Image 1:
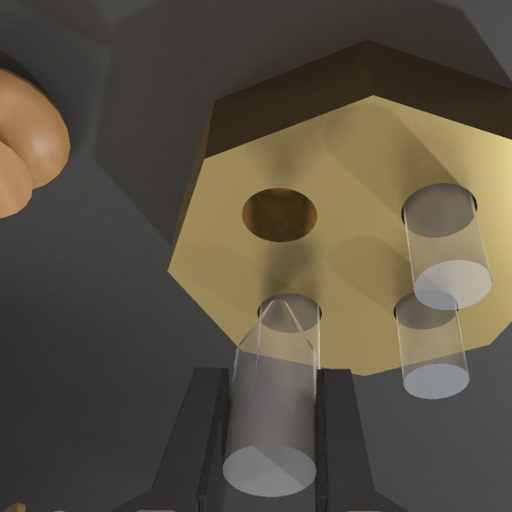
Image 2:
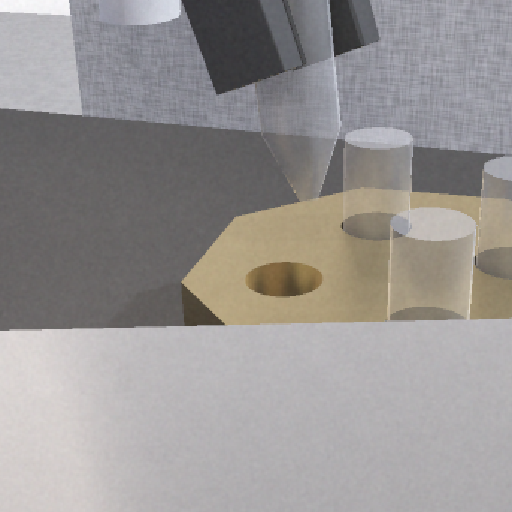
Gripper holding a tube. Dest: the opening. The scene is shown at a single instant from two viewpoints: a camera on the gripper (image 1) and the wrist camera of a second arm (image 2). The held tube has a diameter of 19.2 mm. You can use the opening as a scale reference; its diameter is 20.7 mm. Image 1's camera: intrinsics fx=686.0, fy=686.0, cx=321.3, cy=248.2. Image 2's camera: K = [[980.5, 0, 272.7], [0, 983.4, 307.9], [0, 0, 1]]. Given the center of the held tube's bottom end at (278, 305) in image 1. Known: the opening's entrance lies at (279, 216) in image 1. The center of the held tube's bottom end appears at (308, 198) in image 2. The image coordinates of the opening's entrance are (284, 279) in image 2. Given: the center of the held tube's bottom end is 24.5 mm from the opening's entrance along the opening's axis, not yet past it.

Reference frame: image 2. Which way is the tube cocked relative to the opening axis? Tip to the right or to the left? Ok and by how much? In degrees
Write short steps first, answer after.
Tip at (308, 198)
30 mm back along its center line: (295, 76)
If it were straight, that would be at (307, 77)
The difference has a component of 12.5 px to the left
At about 4.29 px/mm, that's 12.5 / 4.29 = 2.9 mm
Its rear end leans asin(2.9 / 30) = 6° that way, so its tip points to the right
Final answer: right, 6°

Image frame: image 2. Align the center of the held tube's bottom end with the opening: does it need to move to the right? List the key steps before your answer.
Tip at (308, 198), opening at (284, 279)
Gap along the axis ≈ 24.5 mm
Pushed straight in, it lands at (309, 287)
Its miss has a component of 25.5 px to the right
Scale that way ≈ 3.84 px/mm
Offset = 25.5 / 3.84 = 6.6 mm
Final answer: no

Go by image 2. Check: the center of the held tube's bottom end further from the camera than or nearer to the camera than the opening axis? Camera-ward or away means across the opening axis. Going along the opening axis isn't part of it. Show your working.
Image 2: tip at (308, 198), opening at (284, 279)
Image 1: tip at (278, 305), opening at (279, 216)
Let g be the gap along the axis, d the offset away from image 2's camera, and s the offset to the right in image 2
s ≈ 6.6 mm
In image 2 it looks 19.5 mm out along the axis: 0.9 g + 0.44 d - 0.01 s = 19.5
In image 1 it looks 23.2 mm out along the axis: 0.7 g - 0.5 d + 0.52 s = 23.2
Solving: g = 24.4 mm, d = -5.4 mm
Final answer: nearer

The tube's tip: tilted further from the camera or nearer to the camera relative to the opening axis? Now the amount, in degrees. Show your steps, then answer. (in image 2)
Tip at (308, 198)
30 mm back along its center line: (295, 76)
If it were straight, that would be at (307, 77)
The difference has a component of 2.6 px further from the camera
At about 1.12 px/mm, that's 2.6 / 1.12 = 2.3 mm
Its rear end leans asin(2.3 / 30) = 4° that way, so its tip points nearer to the camera
Final answer: nearer, 4°
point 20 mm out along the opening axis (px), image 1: (277, 271)
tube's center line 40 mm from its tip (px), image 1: (271, 437)
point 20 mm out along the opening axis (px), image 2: (282, 208)
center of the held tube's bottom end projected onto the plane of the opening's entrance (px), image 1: (281, 237)

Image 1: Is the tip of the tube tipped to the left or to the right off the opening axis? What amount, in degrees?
right, 1°
